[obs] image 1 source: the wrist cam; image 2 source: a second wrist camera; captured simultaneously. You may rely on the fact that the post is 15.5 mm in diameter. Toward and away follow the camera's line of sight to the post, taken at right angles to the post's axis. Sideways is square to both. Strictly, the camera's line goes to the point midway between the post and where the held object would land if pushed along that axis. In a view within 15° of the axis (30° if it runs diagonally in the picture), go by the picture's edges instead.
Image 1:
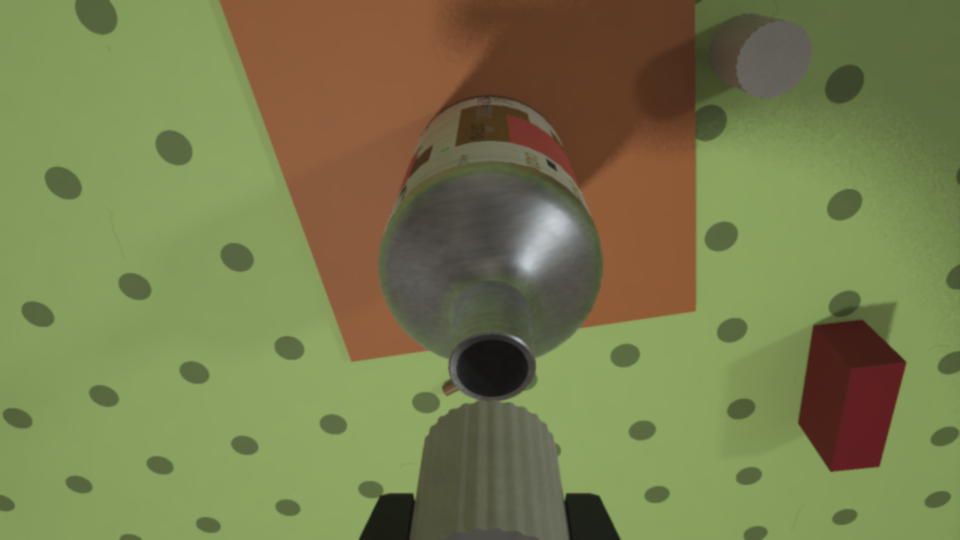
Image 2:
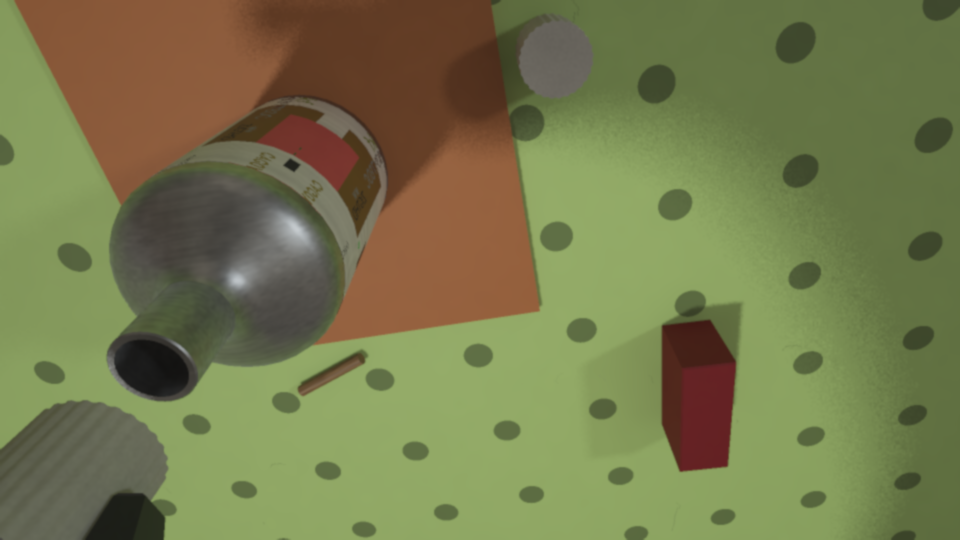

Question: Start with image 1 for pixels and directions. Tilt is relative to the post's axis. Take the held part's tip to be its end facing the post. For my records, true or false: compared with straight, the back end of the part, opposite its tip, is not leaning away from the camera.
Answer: True
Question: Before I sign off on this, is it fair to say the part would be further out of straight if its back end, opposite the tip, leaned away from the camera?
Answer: No
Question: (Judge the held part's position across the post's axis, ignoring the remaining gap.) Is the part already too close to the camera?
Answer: No
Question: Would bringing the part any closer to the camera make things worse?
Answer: No
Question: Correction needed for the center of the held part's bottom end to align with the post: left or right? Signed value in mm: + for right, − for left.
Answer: 1
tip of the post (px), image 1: (492, 369)
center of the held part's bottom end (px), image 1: (489, 453)
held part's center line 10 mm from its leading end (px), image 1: (489, 505)
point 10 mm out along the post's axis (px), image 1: (492, 408)
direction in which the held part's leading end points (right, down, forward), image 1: [0.00, -0.42, 0.91]
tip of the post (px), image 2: (151, 369)
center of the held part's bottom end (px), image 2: (100, 453)
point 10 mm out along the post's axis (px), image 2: (119, 408)
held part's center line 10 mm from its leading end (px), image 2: (55, 505)
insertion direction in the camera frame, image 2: [-0.01, -0.48, 0.88]
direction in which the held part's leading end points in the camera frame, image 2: [0.00, -0.42, 0.91]
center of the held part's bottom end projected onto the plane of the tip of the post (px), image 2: (154, 384)
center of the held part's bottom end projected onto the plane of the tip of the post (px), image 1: (489, 384)
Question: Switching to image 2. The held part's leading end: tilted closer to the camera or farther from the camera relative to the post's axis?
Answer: farther
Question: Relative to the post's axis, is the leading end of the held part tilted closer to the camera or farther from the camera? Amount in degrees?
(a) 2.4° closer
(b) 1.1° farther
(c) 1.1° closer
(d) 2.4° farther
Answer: d
